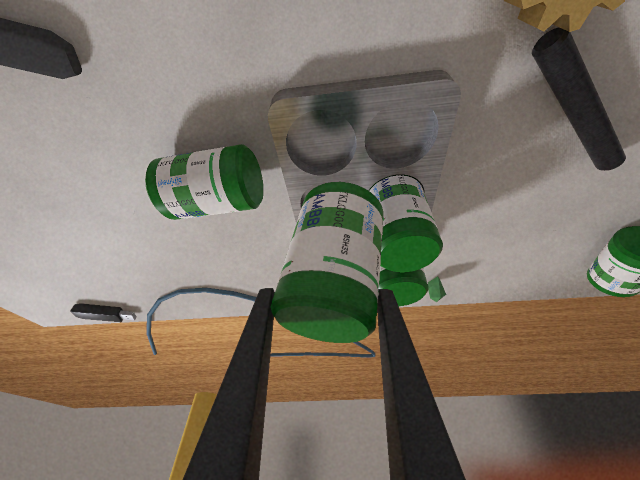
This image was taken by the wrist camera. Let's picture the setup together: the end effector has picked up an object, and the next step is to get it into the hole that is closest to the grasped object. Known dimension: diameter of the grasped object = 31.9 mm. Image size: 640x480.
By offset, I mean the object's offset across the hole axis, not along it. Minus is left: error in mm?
8.4 mm

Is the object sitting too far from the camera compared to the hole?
Yes

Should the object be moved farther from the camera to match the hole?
No

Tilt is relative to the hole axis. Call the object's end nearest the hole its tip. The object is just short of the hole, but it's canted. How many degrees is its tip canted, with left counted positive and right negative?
-10.6°

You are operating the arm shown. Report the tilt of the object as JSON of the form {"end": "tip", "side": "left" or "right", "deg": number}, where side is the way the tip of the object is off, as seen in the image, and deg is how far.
{"end": "tip", "side": "right", "deg": 10.6}

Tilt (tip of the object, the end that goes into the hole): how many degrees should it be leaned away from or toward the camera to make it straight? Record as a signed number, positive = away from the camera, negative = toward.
3.4°

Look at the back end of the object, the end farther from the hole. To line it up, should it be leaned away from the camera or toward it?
Toward it

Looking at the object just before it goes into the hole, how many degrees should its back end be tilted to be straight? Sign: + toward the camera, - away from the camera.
+3.4°
